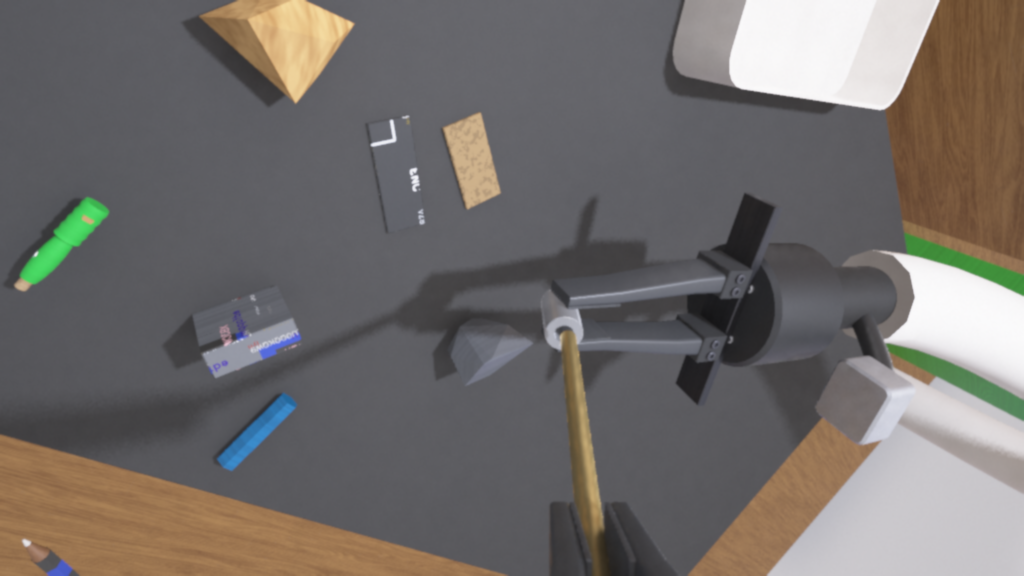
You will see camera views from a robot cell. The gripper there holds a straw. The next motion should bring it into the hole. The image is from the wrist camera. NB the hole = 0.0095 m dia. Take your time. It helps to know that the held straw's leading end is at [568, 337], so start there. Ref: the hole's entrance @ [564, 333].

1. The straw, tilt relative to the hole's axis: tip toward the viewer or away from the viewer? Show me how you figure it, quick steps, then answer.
Tip at [568, 337]
50 mm back along its center line: [574, 395]
If it were straight, that would be at [581, 405]
The difference has a component of 10.9 px toward the viewer
At about 2.09 px/mm, that's 10.9 / 2.09 = 5.2 mm
Its tail end leans asin(5.2 / 50) = 6° that way, so its tip points away from the viewer
Answer: Away
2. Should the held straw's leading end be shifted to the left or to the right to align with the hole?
Left
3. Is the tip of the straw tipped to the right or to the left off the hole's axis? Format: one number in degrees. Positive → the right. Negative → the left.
2
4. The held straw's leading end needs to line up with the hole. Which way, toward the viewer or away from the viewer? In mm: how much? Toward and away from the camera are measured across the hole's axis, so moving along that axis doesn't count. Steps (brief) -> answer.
Tip at [568, 337], hole at [564, 333]
Gap along the axis ≈ 11.0 mm
Pushed straight in, it lands at [565, 325]
Its miss has a component of 7.7 px toward the viewer
Scale that way ≈ 1.78 px/mm
Offset = 7.7 / 1.78 = 4.3 mm
Answer: Away, 4.3 mm
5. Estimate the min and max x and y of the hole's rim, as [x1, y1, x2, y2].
[554, 325, 573, 342]
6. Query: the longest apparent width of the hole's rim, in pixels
20 px
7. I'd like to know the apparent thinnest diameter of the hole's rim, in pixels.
17 px
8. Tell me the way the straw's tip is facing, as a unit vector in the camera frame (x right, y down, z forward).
[0.03, -0.36, 0.93]
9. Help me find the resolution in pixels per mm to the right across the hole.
2.1
